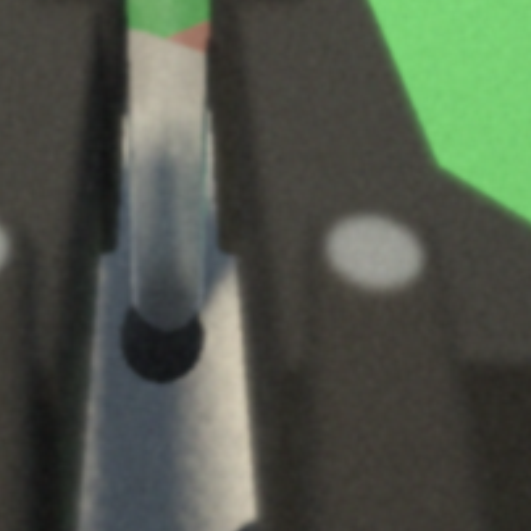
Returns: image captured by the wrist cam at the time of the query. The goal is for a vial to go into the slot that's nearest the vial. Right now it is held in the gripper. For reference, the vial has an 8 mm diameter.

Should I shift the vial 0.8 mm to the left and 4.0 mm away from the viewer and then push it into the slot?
Not yet. That move goes the wrong way. Swing the vial's upper end 2 degrees toward the viewer, pivoting on its tip. Move the vial 0.8 mm to the left and 4.0 mm toward the viewer. Then slide it straight in.
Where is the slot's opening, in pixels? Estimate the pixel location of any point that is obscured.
[161, 335]
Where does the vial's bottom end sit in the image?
[167, 296]
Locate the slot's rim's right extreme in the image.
[203, 333]
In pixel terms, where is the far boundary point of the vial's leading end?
[166, 264]
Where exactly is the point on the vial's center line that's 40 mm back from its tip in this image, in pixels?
[167, 72]
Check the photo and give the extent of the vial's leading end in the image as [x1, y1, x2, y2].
[136, 264, 199, 329]
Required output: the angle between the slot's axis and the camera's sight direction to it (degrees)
23 degrees
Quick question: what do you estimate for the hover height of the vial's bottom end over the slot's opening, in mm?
0.3 mm
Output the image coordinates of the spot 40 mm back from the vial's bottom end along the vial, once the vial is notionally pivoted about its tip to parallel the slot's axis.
[159, 88]
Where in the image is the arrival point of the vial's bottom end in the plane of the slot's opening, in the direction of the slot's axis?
[167, 297]
